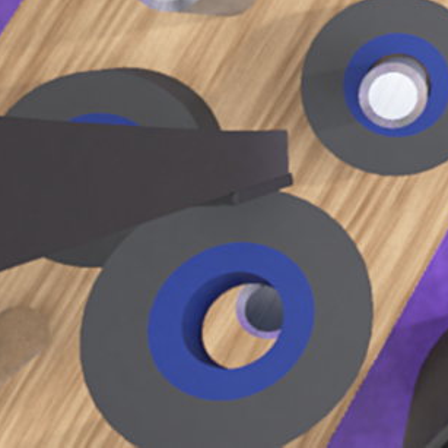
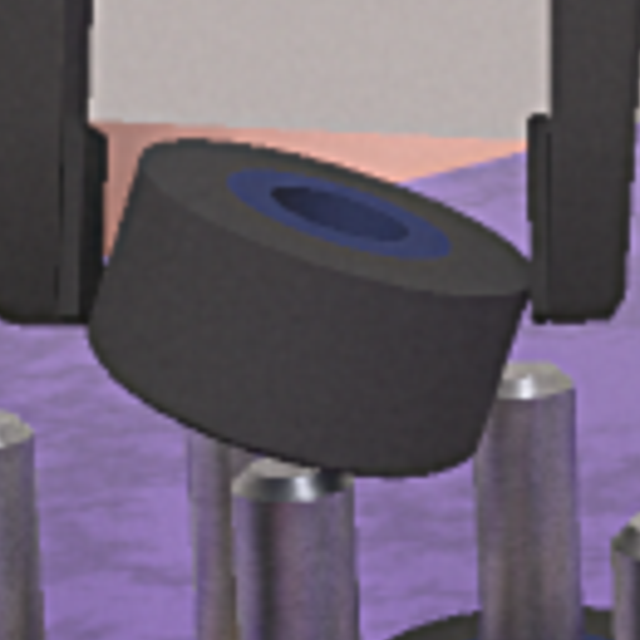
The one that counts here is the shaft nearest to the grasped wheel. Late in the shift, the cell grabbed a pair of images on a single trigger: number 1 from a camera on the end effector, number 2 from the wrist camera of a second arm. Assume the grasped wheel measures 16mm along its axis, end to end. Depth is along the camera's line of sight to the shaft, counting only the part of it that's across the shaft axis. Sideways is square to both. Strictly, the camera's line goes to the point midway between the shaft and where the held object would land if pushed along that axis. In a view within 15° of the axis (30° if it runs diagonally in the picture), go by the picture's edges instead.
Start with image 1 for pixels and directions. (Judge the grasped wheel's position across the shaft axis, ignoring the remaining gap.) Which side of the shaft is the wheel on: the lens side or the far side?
the far side
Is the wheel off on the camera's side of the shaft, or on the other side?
the other side
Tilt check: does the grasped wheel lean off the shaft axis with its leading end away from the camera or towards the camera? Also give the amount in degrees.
19° away
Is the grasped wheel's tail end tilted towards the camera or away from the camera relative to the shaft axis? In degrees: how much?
19° towards
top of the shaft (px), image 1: (270, 308)
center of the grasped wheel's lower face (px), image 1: (248, 326)
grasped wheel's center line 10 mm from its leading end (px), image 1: (239, 322)
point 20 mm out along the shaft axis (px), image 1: (244, 355)
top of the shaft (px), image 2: (291, 465)
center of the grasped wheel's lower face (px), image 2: (283, 390)
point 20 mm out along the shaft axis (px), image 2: (279, 222)
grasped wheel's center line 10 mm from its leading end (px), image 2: (319, 278)
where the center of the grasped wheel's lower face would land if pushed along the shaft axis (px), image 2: (286, 459)
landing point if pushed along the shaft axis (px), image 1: (256, 314)
